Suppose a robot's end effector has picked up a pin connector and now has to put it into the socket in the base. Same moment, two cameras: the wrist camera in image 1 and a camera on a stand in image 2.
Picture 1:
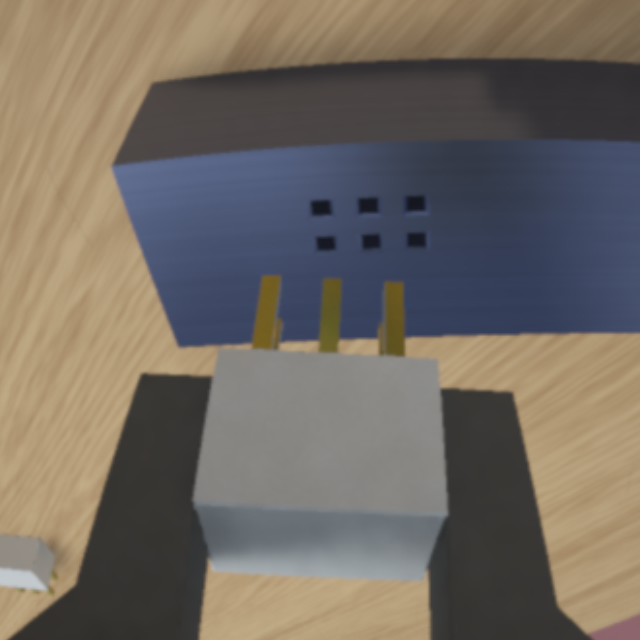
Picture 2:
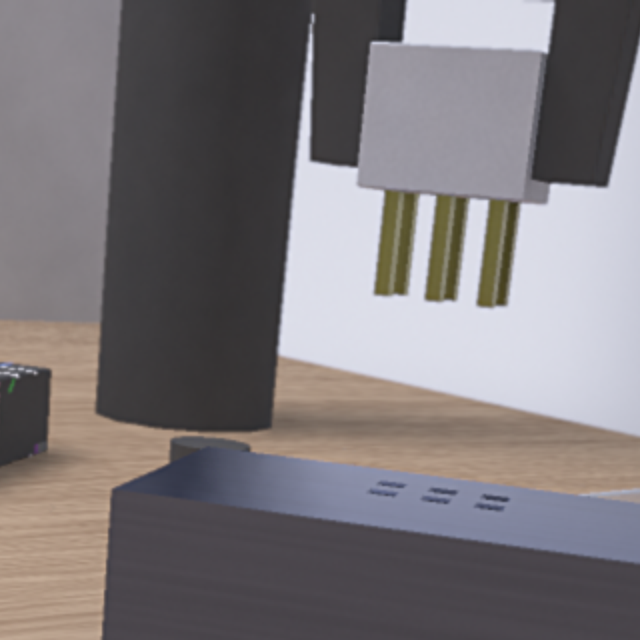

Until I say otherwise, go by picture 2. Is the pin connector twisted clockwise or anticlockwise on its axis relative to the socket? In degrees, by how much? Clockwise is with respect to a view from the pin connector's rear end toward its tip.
8° clockwise
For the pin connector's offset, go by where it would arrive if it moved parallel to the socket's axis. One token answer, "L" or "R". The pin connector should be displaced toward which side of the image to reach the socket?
R
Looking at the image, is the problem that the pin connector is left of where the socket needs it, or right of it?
It's left of it.
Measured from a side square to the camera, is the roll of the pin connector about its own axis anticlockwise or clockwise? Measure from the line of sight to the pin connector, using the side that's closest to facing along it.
clockwise
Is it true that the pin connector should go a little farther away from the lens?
No
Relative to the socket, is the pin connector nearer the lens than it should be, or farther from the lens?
Farther
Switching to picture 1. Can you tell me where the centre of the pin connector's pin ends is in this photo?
[331, 306]
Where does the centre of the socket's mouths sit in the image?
[369, 225]
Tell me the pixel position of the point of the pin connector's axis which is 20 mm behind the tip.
[324, 427]
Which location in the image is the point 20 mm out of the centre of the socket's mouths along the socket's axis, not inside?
[368, 308]
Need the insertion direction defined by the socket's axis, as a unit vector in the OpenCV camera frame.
[0.01, -0.81, 0.59]
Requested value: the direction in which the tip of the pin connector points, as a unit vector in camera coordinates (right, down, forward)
[0.01, -0.81, 0.59]
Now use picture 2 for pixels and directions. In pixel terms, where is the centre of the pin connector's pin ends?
[440, 301]
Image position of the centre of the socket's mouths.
[439, 495]
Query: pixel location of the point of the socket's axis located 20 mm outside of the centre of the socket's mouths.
[455, 362]
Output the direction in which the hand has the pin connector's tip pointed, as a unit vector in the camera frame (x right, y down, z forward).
[-0.09, 0.96, 0.26]
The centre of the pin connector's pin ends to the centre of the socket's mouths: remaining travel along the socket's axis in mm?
28 mm
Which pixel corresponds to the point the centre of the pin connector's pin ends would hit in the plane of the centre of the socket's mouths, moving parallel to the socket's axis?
[419, 482]
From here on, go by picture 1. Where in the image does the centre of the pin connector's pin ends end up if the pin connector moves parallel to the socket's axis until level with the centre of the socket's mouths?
[338, 184]
